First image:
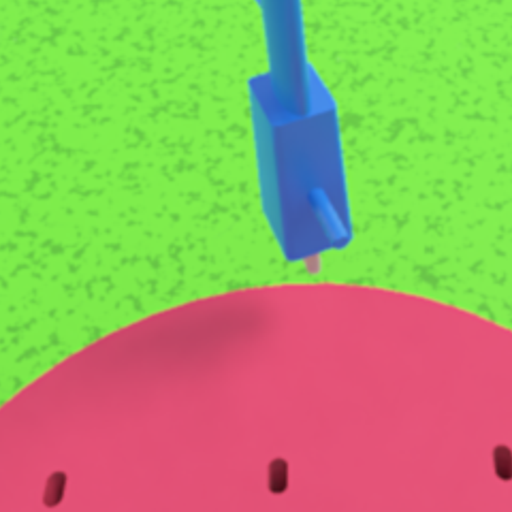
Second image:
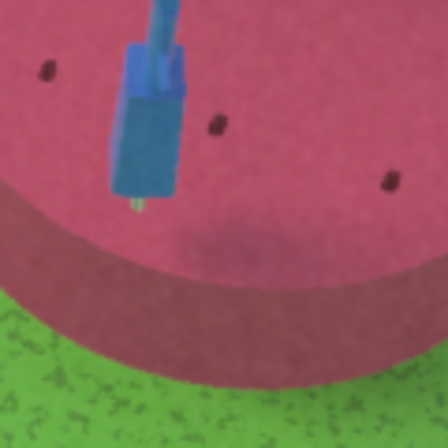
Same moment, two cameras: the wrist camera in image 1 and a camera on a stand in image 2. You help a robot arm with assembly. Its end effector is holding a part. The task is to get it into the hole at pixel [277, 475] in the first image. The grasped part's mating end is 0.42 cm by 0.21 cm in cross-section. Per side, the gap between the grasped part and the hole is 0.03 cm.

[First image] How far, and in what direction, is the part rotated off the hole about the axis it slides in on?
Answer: 20 degrees counterclockwise
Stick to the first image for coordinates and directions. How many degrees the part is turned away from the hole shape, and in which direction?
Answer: 20° counterclockwise
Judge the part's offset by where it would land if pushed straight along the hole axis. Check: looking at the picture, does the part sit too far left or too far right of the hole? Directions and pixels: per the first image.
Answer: Too far right
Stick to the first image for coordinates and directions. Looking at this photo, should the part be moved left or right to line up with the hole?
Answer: It should be moved left.
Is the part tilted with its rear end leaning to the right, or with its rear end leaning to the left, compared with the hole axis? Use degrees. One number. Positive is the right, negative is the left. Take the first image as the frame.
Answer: 0
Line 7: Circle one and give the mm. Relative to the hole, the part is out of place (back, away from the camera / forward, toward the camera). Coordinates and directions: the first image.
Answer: Back, away from the camera, 25 mm
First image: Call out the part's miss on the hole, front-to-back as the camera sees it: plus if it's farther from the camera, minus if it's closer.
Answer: +25 mm
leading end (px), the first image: [311, 263]
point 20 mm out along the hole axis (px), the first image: [260, 383]
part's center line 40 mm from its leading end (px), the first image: [284, 37]
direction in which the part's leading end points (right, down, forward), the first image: [0.07, 0.80, 0.60]
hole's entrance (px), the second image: [218, 125]
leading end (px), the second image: [137, 200]
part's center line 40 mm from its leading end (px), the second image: [161, 34]
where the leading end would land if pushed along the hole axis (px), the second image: [132, 237]
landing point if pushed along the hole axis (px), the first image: [316, 306]
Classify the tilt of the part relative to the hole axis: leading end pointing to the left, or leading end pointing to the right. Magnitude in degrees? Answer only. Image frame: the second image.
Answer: 0°
